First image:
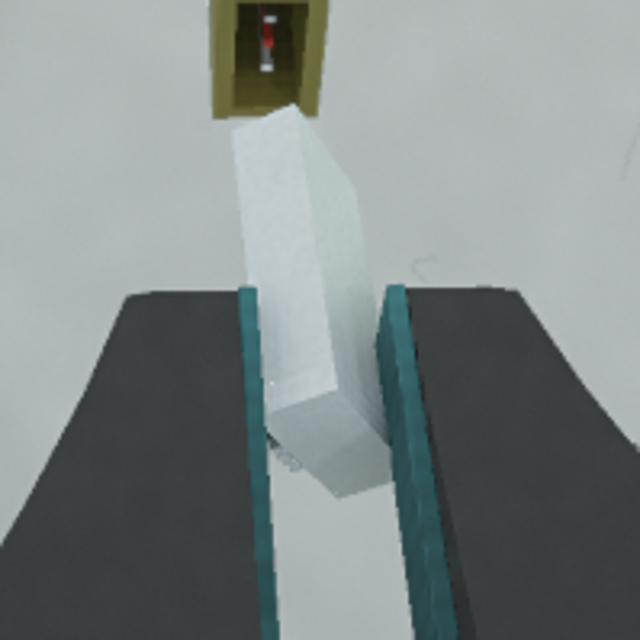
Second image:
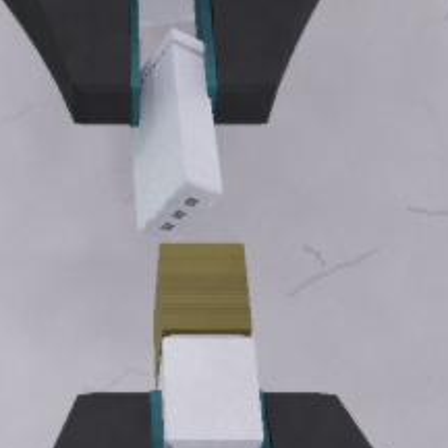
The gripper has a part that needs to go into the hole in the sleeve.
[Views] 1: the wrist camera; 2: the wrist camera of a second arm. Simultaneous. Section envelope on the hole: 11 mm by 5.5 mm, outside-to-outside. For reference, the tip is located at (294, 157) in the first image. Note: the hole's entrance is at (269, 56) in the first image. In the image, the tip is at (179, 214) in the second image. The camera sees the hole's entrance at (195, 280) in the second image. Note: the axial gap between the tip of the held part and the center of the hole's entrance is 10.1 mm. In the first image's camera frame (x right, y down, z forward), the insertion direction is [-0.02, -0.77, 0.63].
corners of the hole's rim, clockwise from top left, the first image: (236, 1), (309, 0), (299, 106), (232, 107)
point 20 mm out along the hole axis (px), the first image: (286, 254)
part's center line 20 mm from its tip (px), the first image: (327, 383)
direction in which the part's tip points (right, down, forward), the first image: [-0.05, -0.77, 0.63]
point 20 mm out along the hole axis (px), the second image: (187, 148)
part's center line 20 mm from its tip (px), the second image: (167, 95)
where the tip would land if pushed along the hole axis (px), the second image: (183, 284)
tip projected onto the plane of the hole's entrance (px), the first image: (285, 63)
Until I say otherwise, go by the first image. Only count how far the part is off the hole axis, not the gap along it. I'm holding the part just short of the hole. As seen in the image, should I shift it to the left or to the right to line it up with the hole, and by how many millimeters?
To the left, 1 mm
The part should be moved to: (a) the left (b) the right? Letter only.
a
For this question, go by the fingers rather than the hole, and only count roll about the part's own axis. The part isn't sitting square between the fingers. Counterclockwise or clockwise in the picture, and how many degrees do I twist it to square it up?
Clockwise, 30°
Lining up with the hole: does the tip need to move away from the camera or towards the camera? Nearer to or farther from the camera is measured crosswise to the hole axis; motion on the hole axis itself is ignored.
towards
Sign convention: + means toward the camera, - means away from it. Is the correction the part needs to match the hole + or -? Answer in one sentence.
The correction is +.
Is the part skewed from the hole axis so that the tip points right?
no
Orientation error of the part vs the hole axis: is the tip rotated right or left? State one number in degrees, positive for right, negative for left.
-2
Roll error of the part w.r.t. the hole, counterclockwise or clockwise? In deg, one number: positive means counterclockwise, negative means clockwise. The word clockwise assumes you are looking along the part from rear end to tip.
30
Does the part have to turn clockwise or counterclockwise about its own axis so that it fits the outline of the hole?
clockwise
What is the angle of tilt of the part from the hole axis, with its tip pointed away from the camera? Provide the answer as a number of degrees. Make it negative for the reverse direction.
0
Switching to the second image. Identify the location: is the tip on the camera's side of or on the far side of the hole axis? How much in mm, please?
far side, 1 mm
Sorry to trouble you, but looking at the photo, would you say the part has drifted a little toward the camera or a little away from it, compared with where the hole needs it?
away
